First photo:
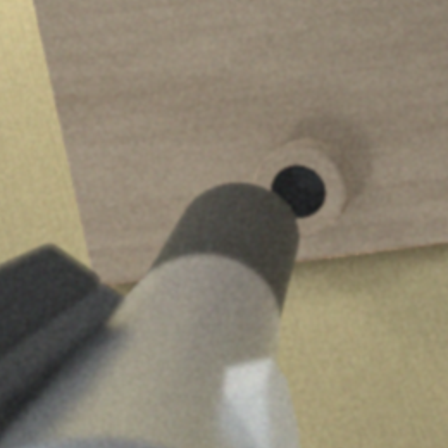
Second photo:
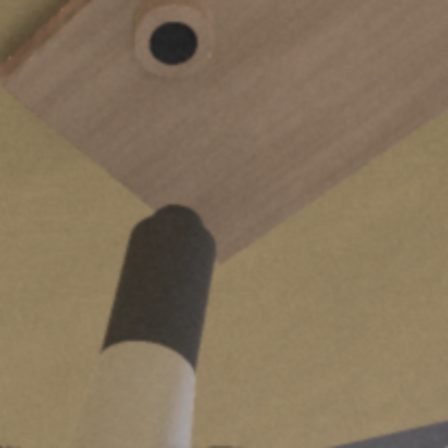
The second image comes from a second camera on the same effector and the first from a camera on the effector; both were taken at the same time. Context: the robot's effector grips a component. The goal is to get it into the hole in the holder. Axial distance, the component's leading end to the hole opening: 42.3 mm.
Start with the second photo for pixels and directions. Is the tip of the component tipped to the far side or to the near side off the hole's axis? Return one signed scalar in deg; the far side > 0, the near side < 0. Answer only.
-3
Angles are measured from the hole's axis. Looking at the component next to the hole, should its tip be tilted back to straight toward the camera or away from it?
Its tip should be tilted back away from the camera.
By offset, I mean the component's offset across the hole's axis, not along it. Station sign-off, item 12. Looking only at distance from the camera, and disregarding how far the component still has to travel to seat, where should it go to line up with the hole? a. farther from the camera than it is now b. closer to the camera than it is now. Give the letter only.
b
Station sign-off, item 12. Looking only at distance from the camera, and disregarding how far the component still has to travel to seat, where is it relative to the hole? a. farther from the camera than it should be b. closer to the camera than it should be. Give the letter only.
a
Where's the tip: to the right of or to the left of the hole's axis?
left
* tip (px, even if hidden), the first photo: [244, 224]
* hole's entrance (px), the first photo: [298, 191]
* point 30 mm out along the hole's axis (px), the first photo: [238, 242]
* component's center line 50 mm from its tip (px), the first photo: [167, 408]
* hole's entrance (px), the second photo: [173, 43]
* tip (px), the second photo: [177, 223]
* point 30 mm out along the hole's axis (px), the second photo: [179, 139]
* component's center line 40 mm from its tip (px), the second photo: [136, 418]
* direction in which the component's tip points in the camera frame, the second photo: [0.18, -0.76, 0.63]
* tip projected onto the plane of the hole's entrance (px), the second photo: [169, 80]
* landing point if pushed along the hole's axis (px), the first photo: [328, 156]
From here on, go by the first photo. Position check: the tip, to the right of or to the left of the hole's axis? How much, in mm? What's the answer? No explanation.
right, 5 mm
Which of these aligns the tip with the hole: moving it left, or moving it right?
left
